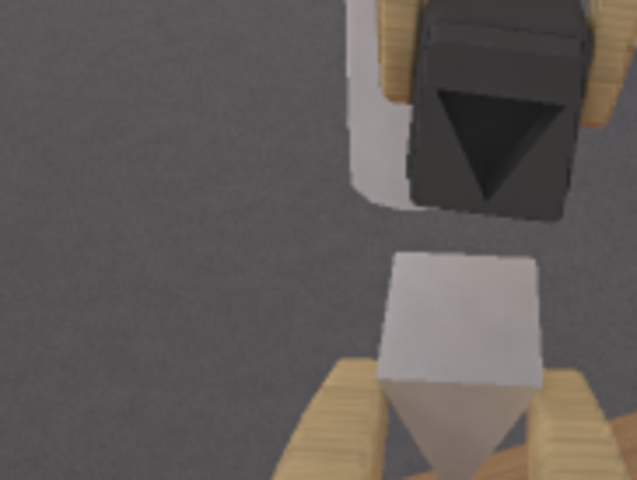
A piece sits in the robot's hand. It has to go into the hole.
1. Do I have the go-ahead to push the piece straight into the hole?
No. Swing the piece's rear end 2° to the near side, pivoting on its tip. Roll it 4° clockwise, as seen from its rear end. Move the piece 3.3 mm right and 4.6 mm to the near side. Then push it straight in.
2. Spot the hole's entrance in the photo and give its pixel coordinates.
[496, 133]
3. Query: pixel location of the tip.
[463, 291]
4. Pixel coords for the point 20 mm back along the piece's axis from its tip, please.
[459, 371]
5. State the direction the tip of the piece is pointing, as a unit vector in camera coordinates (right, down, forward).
[-0.02, -0.45, 0.89]
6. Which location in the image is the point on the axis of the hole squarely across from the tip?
[492, 259]
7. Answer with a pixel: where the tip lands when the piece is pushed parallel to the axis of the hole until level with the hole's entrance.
[473, 159]
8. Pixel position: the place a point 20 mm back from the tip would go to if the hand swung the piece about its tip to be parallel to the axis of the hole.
[458, 365]
